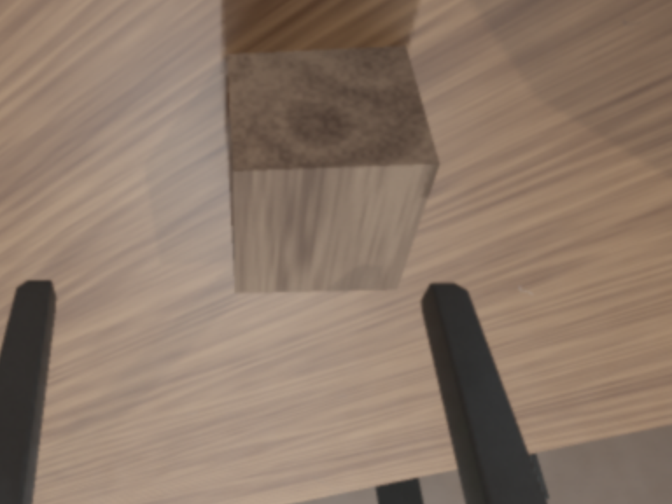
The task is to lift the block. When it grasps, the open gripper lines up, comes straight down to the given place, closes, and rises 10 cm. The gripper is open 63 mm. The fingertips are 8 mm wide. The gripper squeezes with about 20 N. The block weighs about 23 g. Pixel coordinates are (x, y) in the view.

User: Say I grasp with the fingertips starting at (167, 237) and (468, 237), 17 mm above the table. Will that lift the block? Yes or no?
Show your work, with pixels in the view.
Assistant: Way in: clear.
The fingers overlap it by 11 mm from their tips.
Width at the pads: 32 mm
Once gripped, the pads press on it head-on.
Weight: about 23 g
Center of mass: (315, 176), 18 mm horizontally from the middle of where it's gripped
The pads can hold that.
Answer: Yes
